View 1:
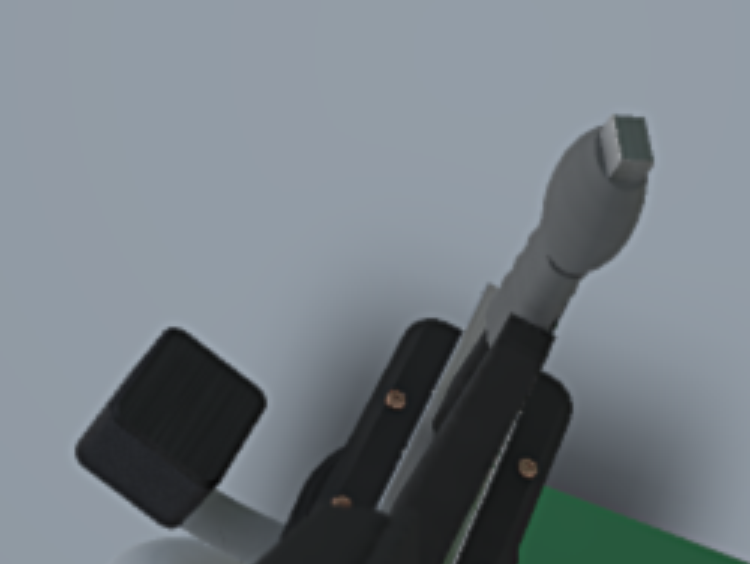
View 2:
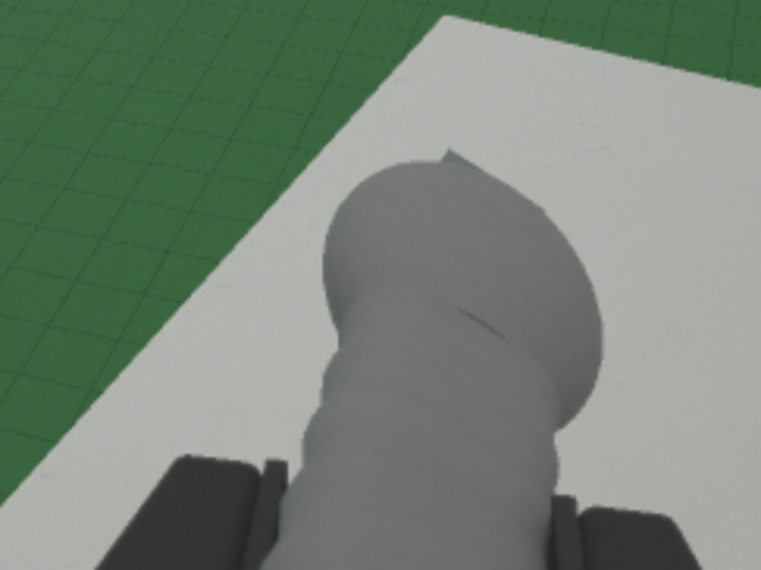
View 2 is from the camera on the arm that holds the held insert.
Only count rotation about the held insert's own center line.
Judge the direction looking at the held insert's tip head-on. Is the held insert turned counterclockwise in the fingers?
Yes

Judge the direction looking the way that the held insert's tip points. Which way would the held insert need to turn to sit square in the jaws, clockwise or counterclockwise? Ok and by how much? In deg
Counterclockwise, 29.2°

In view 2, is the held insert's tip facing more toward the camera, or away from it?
Away

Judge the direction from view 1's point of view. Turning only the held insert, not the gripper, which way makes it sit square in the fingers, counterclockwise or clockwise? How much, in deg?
Clockwise, 29.2°

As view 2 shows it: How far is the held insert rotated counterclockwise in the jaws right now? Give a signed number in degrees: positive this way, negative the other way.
-29.2
